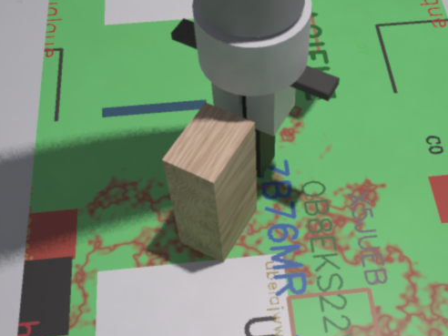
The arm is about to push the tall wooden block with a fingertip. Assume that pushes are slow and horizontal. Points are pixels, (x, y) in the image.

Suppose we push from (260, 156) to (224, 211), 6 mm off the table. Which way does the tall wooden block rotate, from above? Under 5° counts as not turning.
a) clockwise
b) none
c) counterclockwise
b
